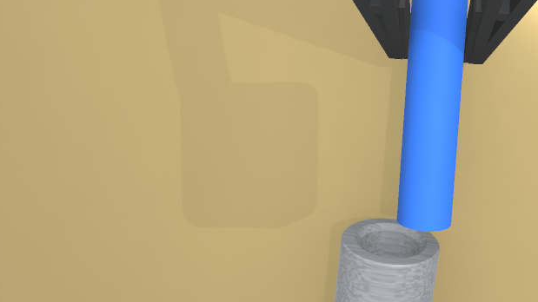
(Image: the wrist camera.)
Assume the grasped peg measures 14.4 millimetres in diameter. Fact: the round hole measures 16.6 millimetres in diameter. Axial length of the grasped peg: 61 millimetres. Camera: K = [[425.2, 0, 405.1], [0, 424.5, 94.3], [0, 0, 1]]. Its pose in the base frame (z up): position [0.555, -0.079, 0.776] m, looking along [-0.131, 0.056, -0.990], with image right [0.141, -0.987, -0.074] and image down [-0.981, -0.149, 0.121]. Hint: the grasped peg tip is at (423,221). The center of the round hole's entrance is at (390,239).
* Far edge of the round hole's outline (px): (393,225)
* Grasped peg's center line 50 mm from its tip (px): (437,31)
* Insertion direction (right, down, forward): [-0.12, 0.98, 0.13]
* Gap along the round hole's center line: 7 mm
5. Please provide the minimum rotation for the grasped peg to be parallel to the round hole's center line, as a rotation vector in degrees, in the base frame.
[0, -4, -3]
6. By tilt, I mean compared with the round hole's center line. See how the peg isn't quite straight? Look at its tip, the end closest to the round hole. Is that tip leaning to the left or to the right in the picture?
Right
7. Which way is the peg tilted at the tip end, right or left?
Right
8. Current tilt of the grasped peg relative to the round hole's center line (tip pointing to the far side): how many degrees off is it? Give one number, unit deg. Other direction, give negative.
-4
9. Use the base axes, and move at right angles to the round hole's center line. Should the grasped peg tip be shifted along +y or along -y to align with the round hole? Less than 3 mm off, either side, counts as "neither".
+y
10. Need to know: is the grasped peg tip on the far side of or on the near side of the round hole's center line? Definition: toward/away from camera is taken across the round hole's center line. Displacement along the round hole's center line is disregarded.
Near side
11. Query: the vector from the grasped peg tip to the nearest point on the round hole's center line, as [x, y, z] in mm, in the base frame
[-0.2, 8.2, -1.4]
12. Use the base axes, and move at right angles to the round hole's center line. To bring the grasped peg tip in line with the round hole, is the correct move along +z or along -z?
-z
